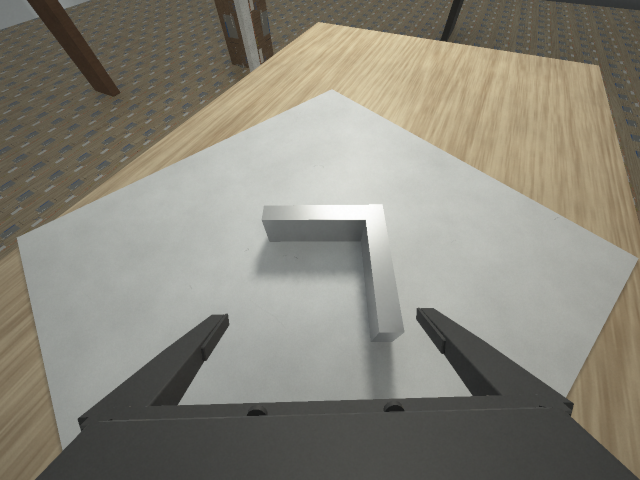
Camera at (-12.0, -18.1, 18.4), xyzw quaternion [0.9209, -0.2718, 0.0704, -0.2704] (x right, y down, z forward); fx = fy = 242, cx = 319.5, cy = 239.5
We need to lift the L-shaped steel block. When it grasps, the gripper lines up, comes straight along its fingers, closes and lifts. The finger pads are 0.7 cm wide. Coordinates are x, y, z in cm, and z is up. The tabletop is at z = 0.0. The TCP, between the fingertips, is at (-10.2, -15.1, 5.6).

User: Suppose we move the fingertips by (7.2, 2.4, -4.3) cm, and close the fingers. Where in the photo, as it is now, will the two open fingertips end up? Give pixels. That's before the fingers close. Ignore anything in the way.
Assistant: (321, 258) and (443, 254)

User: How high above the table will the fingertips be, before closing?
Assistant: 1.2 cm

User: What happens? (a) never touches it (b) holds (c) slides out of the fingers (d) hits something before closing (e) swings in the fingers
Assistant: b
